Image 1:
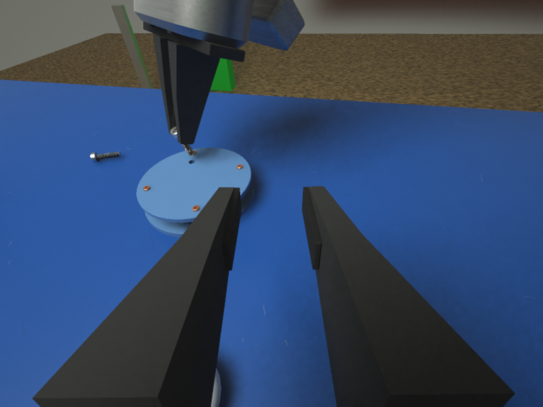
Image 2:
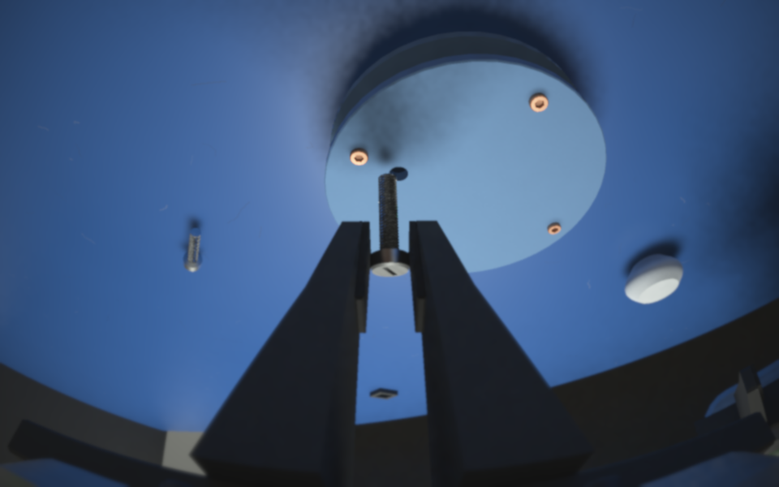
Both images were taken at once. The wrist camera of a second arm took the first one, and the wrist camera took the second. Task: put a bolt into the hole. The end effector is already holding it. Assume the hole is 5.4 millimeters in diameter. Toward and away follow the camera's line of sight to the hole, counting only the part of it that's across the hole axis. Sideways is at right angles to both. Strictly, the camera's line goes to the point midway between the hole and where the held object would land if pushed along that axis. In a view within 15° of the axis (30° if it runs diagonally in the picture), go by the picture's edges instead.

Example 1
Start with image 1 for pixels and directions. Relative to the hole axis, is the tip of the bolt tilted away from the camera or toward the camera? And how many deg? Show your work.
Tip at (191, 154)
20 mm back along its center line: (179, 135)
If it were straight, that would be at (185, 132)
The difference has a component of 1.2 px toward the camera
At about 0.61 px/mm, that's 1.2 / 0.61 = 2.0 mm
Its back end leans asin(2.0 / 20) = 6° that way, so its tip points away from the camera
Answer: Away, 6°
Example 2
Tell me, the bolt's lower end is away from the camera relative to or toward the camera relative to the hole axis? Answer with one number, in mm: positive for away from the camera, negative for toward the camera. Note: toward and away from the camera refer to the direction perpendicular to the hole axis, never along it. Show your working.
Image 1: tip at (191, 154), hole at (191, 161)
Image 2: tip at (387, 177), hole at (398, 174)
Let g be the gap along the axis, d the offset away from image 1's camera, and s the offset to the right in image 1
s ≈ 1.8 mm
In image 1 it looks 6.0 mm out along the axis: 0.85 g + 0.53 d = 6.0
In image 2 it looks -3.0 mm across the axis (right is positive): -0.94 d + 0.33 s = -3.0
Solving: g = 4.7 mm, d = 3.8 mm
Answer: +3.8
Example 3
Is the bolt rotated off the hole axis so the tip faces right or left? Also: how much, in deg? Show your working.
Tip at (191, 154)
20 mm back along its center line: (179, 135)
If it were straight, that would be at (185, 132)
The difference has a component of 6.6 px left
At about 1.33 px/mm, that's 6.6 / 1.33 = 5.0 mm
Its back end leans asin(5.0 / 20) = 14° that way, so its tip points right
Answer: Right, 14°
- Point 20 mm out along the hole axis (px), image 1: (185, 140)
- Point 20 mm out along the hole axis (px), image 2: (400, 229)
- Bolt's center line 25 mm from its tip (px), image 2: (390, 268)
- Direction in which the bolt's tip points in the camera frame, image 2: [-0.03, -0.92, 0.38]
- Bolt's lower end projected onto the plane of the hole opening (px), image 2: (387, 166)
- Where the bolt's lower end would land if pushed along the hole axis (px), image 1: (193, 158)
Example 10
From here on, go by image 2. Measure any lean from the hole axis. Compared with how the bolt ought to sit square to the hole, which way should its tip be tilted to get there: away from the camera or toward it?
Away from the camera
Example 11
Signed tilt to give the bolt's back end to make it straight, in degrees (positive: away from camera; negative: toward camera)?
-15°
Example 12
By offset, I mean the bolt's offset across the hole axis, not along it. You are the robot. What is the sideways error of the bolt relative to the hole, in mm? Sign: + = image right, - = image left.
-3.0 mm
